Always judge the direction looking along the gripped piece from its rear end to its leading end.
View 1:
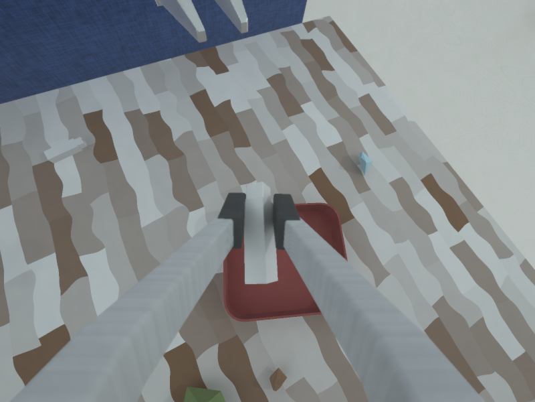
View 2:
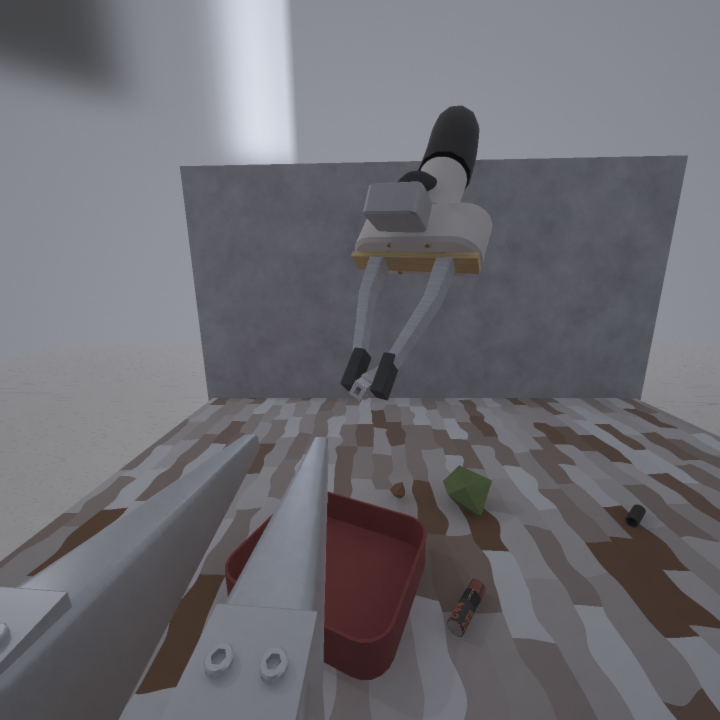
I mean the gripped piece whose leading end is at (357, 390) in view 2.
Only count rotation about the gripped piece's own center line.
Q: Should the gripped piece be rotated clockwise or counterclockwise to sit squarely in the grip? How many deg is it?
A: 23.6 degrees clockwise
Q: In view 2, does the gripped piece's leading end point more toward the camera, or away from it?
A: toward
